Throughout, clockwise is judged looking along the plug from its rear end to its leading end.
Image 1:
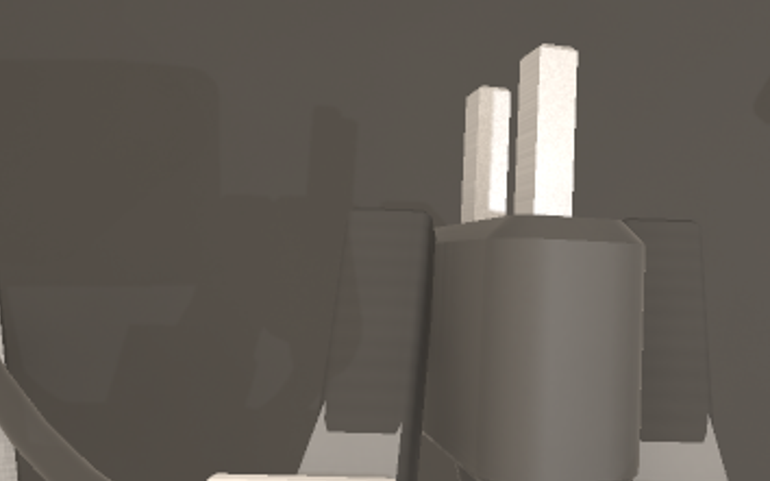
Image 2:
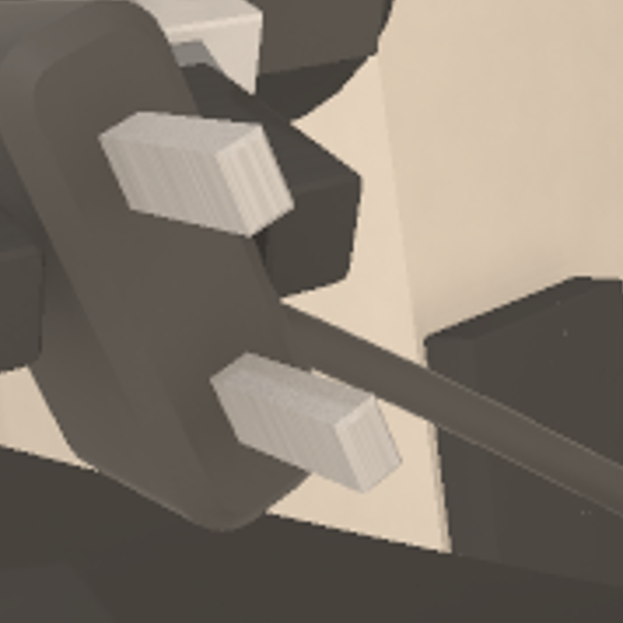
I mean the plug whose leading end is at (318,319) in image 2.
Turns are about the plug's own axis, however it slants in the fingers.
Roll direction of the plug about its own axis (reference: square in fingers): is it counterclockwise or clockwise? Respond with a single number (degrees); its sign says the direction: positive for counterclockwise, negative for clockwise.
-19
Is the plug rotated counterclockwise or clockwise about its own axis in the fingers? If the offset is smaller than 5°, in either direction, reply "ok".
Clockwise
